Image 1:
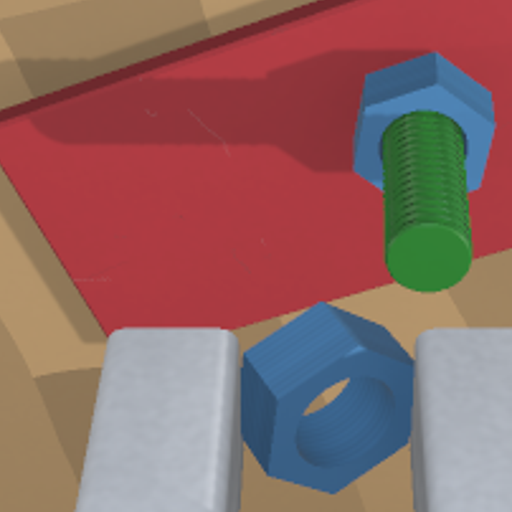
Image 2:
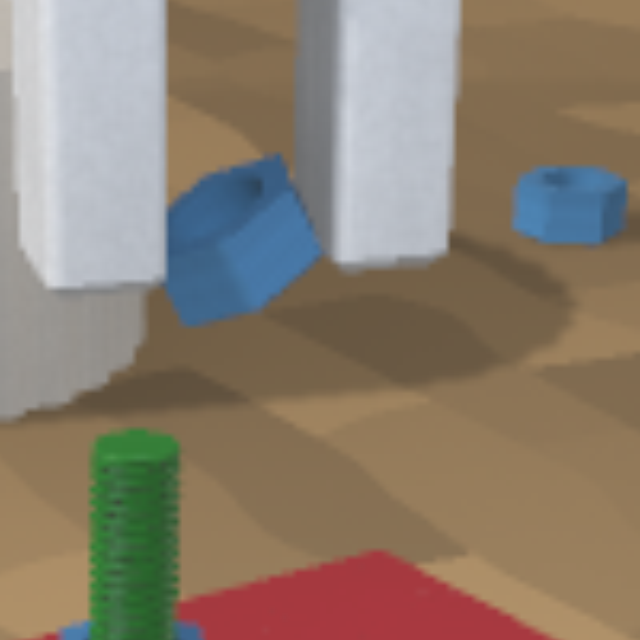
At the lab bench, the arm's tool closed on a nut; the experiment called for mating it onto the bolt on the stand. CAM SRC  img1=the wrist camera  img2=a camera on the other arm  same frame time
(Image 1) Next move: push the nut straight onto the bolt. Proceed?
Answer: No. Swing the nut's rear end 28 deg to the left, pivoting on its leading end. Shift the nut 8 mm to the right and 2 mm nearer to the camera. Then push it straight on.
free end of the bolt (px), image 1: [428, 259]
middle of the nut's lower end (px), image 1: [307, 373]
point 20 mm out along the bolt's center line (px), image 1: [438, 476]
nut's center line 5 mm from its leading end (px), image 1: [345, 421]
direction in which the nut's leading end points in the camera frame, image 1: [-0.45, -0.51, 0.73]
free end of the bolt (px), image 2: [136, 444]
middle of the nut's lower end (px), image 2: [250, 277]
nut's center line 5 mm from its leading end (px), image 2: [216, 209]
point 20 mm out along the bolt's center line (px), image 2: [141, 122]
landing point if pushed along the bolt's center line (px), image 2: [244, 427]
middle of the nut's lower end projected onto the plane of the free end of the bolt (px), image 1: [313, 277]
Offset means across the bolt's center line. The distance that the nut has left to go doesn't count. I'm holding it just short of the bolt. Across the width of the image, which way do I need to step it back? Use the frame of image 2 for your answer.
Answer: To the left.
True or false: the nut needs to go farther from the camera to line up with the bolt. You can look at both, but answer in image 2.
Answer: False
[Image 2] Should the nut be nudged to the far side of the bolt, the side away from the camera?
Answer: No
